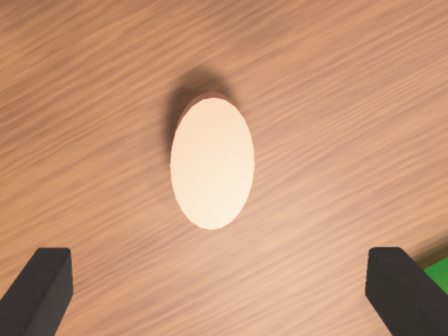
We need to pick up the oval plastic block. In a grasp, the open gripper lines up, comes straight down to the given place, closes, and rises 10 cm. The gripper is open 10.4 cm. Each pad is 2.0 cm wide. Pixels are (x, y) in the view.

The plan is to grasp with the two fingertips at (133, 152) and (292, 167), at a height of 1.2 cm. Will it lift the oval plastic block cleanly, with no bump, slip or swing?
Yes
